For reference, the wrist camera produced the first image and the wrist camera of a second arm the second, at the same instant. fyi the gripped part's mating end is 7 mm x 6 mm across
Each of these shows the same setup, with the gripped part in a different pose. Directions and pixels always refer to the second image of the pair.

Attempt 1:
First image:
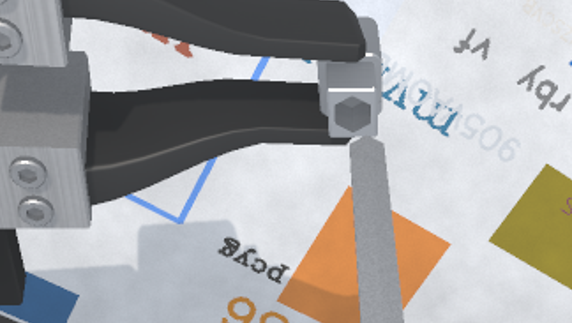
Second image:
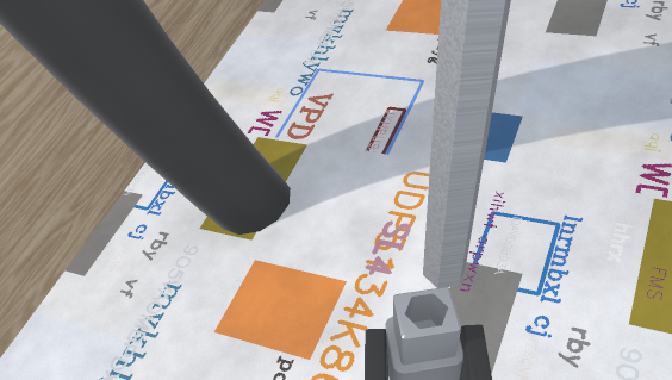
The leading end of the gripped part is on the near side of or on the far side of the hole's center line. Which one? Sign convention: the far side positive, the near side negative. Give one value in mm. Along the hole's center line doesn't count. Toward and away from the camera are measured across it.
+2.9

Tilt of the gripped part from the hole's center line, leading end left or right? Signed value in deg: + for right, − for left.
0

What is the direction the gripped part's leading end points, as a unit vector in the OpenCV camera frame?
[-0.06, 0.58, 0.81]

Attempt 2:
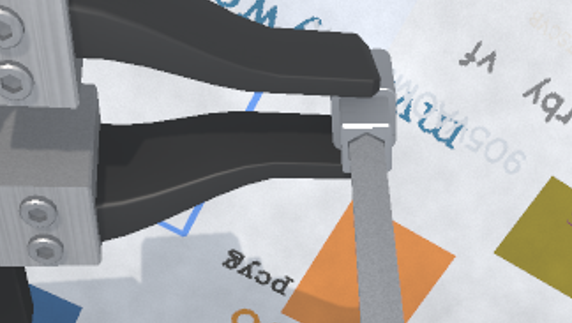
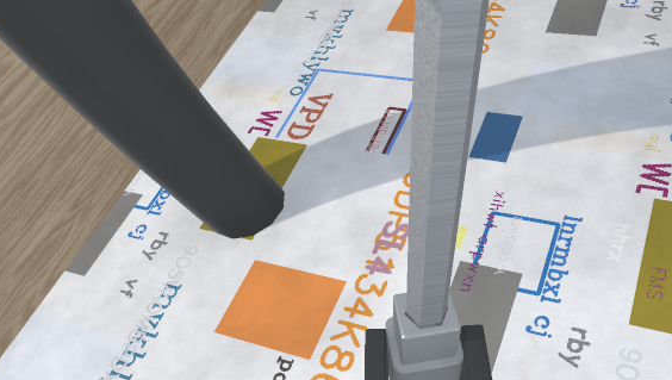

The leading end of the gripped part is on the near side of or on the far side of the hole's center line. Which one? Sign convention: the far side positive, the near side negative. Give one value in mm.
0.0

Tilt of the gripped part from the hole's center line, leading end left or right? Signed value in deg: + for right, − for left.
0

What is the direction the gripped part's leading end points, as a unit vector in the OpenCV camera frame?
[-0.06, 0.58, 0.81]

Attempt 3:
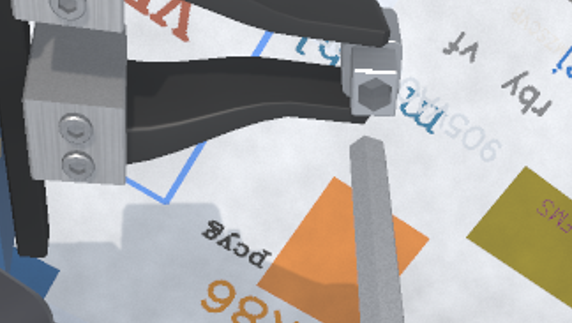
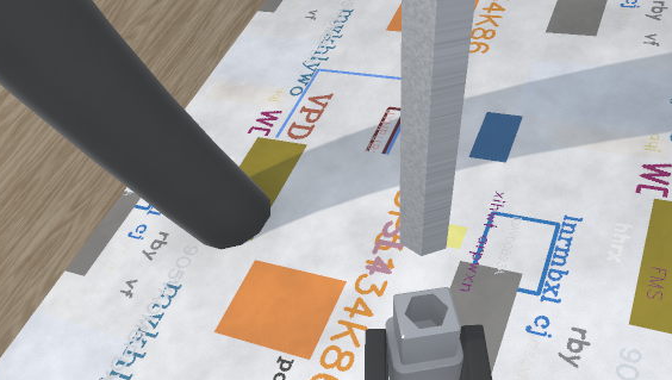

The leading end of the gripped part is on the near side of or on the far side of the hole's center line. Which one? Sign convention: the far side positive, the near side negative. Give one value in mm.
-3.1

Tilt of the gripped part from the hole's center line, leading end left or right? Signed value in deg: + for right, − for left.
0

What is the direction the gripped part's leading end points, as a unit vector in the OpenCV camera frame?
[-0.06, 0.58, 0.81]

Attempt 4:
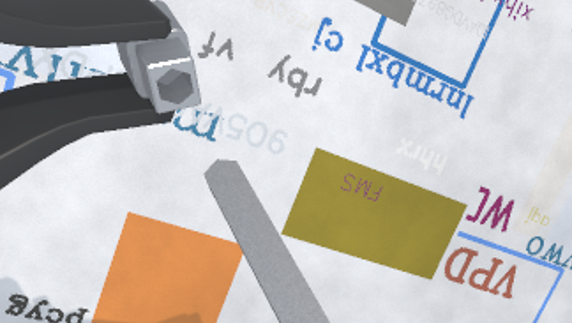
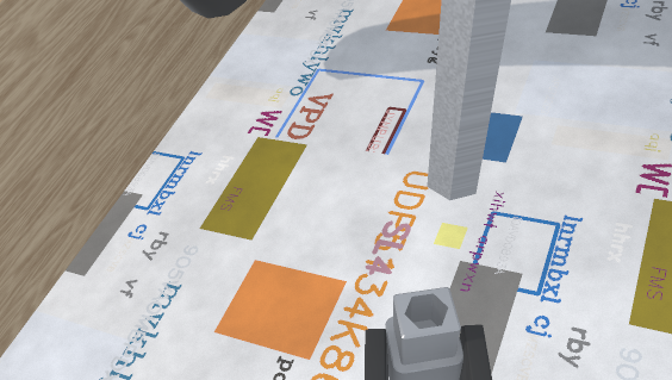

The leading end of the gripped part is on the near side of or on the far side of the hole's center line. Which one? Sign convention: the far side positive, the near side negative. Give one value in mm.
+0.5

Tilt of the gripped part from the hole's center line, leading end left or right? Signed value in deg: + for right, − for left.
-1

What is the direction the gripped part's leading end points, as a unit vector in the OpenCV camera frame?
[-0.07, 0.57, 0.82]

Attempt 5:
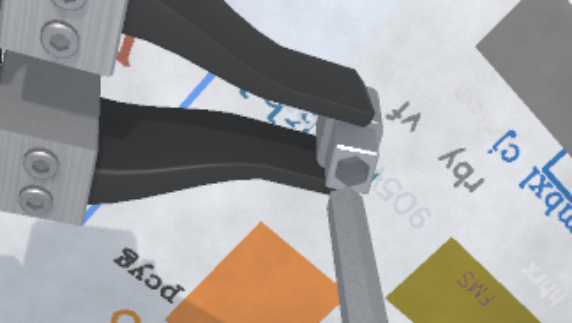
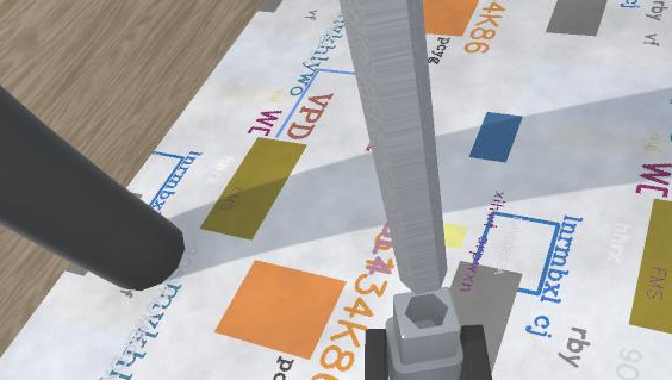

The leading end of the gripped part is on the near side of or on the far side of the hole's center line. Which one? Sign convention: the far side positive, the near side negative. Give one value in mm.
-2.8

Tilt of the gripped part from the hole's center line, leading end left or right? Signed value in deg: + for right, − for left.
+7

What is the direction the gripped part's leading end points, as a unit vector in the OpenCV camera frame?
[0.07, 0.57, 0.82]

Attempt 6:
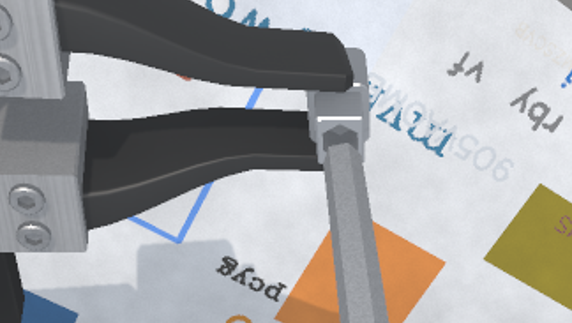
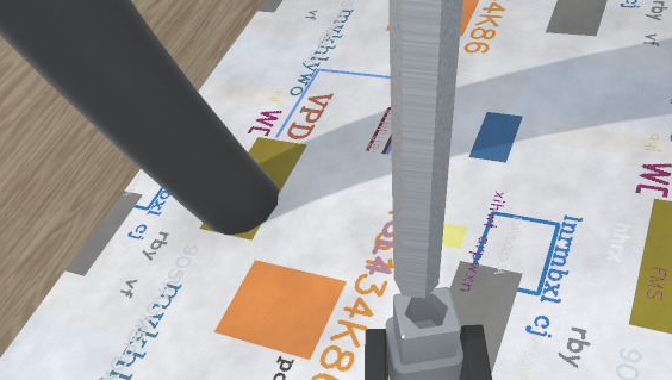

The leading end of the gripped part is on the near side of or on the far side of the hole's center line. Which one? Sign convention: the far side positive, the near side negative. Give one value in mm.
-0.4

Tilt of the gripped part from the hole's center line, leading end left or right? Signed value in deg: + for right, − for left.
+1

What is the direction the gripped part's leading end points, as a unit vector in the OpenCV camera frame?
[-0.05, 0.62, 0.78]
